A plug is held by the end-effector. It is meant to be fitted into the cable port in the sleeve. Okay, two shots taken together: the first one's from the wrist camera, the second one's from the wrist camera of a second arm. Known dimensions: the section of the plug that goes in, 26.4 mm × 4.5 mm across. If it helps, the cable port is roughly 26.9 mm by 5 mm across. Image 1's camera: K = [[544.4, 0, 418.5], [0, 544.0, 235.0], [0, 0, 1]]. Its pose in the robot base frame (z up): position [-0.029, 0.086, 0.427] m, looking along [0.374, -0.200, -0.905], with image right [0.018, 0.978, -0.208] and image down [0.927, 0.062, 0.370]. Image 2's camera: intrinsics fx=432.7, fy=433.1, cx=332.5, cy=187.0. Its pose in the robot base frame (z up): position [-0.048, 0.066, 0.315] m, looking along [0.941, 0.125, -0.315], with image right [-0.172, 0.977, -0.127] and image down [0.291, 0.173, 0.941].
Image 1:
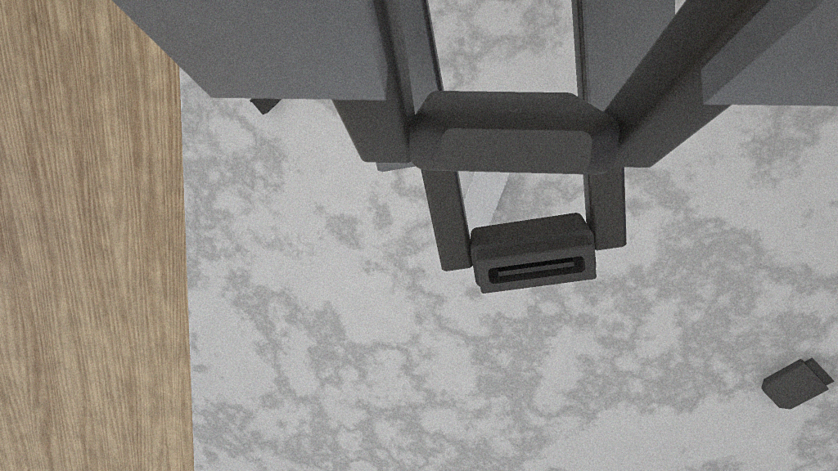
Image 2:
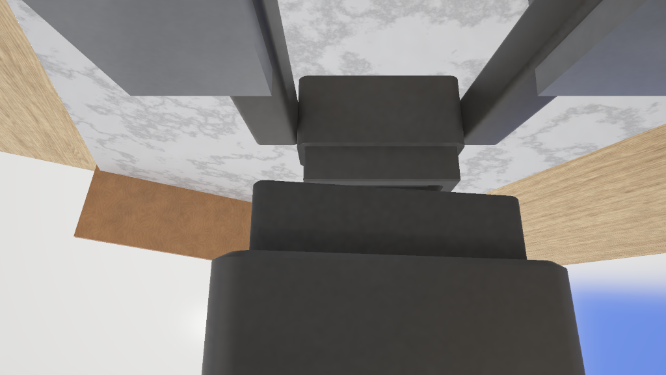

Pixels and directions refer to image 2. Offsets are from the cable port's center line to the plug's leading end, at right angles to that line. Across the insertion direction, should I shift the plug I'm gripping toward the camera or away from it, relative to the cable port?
I should shift it away from the camera.
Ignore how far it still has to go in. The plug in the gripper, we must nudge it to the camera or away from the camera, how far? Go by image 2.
Away from the camera, 48.4 mm.
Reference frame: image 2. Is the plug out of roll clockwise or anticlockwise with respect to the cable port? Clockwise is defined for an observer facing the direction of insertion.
clockwise
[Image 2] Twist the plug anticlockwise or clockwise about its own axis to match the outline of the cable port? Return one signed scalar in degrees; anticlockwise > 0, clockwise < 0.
11
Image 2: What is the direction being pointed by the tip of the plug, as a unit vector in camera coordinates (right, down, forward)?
[0.00, -0.95, 0.32]
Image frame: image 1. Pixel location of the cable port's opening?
[536, 270]
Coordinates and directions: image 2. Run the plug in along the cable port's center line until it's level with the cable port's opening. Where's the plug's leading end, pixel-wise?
[382, 50]
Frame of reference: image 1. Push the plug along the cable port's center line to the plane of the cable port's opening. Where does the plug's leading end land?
[495, 100]
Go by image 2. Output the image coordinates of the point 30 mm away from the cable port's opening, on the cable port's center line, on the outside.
[385, 335]
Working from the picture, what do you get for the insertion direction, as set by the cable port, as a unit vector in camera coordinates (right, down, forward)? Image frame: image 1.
[0.09, -0.35, 0.93]
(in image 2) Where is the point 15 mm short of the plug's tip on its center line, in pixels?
[396, 357]
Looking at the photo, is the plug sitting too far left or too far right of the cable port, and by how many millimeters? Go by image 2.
Too far right, 1.2 mm
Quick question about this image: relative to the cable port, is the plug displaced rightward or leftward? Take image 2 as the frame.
It's displaced rightward.
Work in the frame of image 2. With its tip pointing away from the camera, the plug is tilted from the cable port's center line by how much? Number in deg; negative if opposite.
0
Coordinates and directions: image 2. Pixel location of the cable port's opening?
[379, 189]
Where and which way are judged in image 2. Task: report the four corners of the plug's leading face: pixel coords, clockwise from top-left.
[253, 178], [523, 195], [498, 207], [252, 193]
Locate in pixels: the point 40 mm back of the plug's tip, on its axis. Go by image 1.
[512, 143]
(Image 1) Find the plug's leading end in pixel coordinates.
[499, 109]
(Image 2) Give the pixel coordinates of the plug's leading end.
[388, 194]
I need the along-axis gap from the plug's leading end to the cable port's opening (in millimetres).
16.8 mm
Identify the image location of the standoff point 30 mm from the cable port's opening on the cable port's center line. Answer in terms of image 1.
[551, 323]
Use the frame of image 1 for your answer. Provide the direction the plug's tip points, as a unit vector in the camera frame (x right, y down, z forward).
[0.09, -0.35, 0.93]
